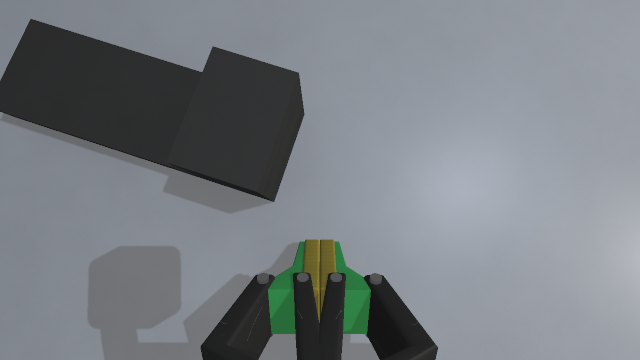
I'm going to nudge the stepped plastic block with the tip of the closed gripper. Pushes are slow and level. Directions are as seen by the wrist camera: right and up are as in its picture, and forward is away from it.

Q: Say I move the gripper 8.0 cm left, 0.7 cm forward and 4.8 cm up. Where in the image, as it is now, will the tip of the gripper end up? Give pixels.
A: [156, 161]

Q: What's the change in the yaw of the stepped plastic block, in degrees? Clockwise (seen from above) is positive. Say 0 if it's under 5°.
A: 0
